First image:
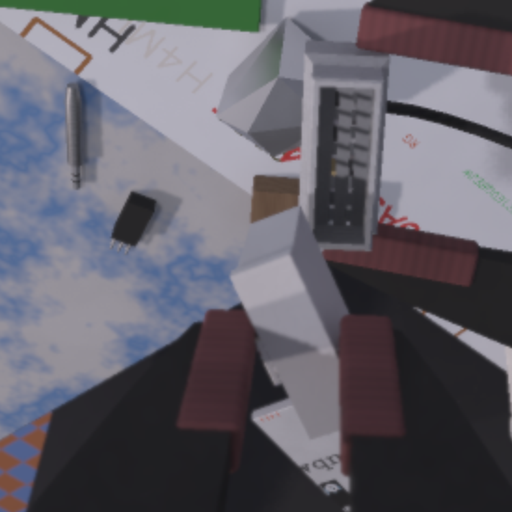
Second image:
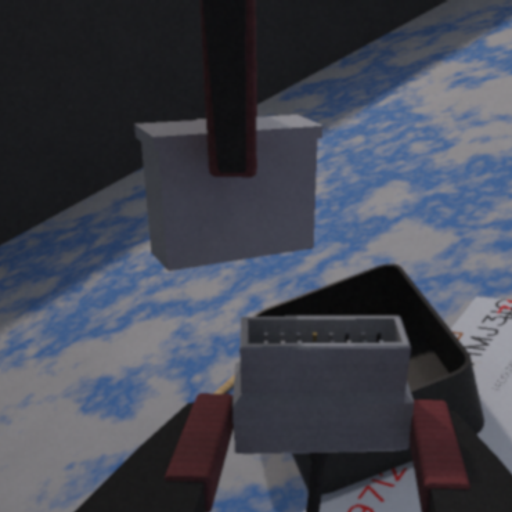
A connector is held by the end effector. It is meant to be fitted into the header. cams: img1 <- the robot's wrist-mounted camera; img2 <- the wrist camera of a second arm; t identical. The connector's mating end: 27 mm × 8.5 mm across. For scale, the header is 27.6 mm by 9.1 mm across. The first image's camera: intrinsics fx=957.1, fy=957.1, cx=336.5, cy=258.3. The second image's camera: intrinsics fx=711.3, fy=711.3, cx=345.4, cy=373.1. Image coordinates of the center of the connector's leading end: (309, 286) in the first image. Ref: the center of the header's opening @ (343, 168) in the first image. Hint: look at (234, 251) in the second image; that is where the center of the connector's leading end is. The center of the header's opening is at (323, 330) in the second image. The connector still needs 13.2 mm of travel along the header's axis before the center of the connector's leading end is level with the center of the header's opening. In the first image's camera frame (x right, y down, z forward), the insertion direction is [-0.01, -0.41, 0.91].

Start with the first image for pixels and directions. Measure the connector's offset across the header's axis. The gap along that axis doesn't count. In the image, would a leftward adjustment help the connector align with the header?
No
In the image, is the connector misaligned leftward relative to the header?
Yes
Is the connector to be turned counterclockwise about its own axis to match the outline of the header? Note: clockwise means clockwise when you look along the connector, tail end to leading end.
no
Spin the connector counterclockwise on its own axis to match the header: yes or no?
no
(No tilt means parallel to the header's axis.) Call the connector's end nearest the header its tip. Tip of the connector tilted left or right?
Right
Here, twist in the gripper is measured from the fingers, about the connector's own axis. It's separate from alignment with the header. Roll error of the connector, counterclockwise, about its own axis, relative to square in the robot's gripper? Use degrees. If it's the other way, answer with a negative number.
+25.2
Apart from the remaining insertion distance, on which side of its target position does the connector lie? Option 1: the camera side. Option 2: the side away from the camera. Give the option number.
2
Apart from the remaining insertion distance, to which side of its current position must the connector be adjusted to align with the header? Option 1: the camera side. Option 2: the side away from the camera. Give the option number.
1
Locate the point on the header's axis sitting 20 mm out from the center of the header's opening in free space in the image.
(344, 212)
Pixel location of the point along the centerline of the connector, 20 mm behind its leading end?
(301, 346)
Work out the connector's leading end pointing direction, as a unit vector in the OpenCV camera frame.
[0.03, -0.40, 0.92]
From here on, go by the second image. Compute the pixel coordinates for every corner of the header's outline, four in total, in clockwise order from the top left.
(247, 318), (394, 318), (402, 342), (247, 343)
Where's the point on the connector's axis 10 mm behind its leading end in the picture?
(233, 195)
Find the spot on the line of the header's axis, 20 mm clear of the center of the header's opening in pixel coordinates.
(328, 226)
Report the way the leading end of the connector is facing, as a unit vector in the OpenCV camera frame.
[-0.06, 0.86, 0.51]
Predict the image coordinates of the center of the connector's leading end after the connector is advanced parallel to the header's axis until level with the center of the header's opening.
(236, 318)
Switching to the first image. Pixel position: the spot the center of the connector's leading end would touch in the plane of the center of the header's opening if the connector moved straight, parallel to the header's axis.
(310, 253)
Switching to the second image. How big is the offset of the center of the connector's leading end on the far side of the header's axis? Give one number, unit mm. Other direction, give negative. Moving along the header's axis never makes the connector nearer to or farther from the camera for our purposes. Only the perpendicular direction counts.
+4.4
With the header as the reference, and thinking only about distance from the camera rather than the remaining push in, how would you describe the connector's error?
Further from the camera than the target
